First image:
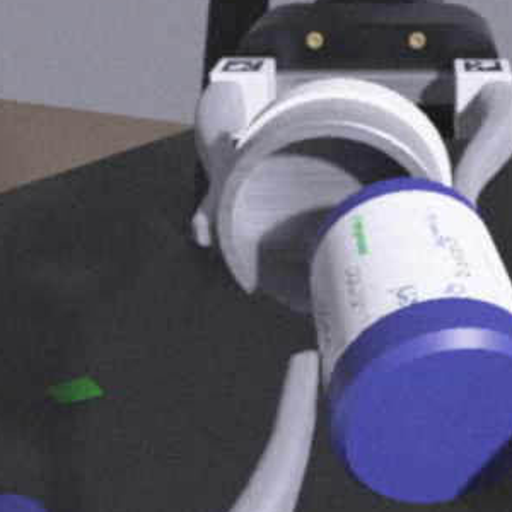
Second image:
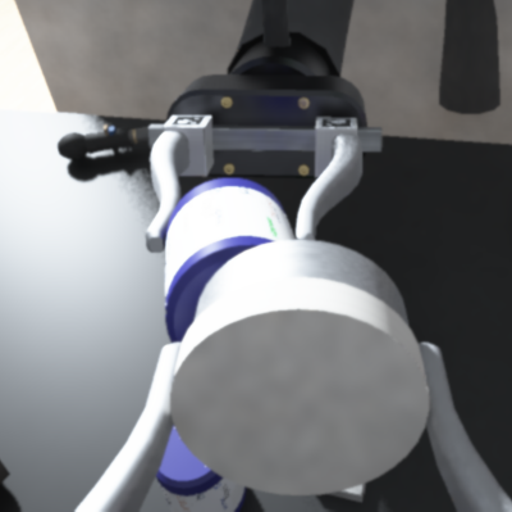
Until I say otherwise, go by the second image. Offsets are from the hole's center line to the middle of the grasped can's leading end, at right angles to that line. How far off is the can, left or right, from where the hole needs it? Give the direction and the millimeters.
14.0 mm left
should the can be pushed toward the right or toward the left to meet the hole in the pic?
toward the right
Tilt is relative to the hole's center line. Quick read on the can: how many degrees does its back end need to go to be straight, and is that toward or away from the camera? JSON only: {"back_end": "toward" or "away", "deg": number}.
{"back_end": "toward", "deg": 9}
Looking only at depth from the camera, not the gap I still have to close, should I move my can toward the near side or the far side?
Toward the near side.
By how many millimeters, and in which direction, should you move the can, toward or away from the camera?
3.1 mm toward the camera
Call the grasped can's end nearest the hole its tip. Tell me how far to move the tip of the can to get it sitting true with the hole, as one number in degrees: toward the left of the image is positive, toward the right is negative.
11°
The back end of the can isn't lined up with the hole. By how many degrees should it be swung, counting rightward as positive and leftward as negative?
+11°
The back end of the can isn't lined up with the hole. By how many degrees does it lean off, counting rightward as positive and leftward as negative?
-11°
